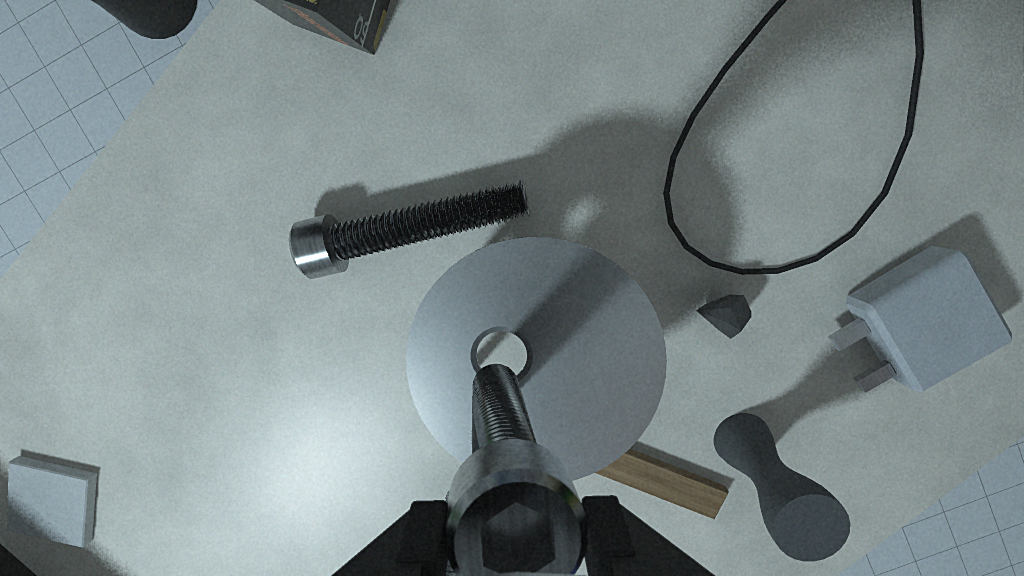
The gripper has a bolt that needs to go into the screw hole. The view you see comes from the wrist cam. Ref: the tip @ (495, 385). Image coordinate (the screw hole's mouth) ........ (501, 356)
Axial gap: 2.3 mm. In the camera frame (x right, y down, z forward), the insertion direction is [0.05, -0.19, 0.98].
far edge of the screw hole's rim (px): (496, 380)
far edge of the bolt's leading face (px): (491, 405)
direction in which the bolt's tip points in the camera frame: [-0.07, -0.10, 0.99]
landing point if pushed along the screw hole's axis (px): (495, 382)

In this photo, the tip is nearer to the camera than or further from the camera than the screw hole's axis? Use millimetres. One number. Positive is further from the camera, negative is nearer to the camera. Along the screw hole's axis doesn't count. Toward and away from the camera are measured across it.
+10

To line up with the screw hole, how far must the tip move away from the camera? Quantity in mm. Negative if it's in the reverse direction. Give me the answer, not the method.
-10

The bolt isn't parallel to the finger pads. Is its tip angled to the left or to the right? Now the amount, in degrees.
4° left

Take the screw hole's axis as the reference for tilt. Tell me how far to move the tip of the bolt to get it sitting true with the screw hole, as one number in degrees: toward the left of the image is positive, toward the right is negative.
-5°

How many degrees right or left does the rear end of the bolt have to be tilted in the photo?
5° left.

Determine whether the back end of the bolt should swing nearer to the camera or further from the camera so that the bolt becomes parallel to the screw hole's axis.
further

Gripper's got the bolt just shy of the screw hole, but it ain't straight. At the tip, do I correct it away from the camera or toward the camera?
Toward
